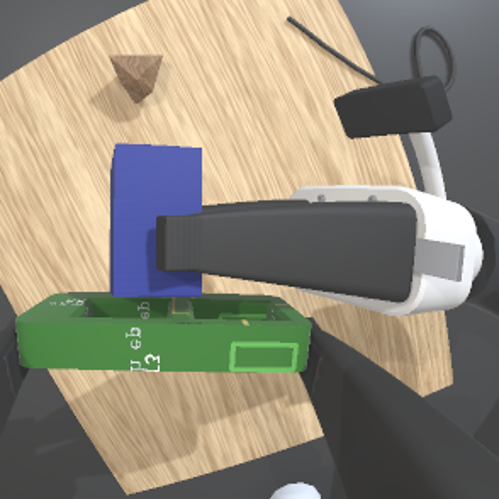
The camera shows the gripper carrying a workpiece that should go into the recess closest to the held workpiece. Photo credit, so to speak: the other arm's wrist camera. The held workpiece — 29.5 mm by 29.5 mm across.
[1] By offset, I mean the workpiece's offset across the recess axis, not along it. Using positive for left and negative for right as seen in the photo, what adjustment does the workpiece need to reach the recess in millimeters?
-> +10 mm
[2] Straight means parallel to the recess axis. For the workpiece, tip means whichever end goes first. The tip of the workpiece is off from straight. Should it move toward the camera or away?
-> away
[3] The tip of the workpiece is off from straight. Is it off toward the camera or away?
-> toward
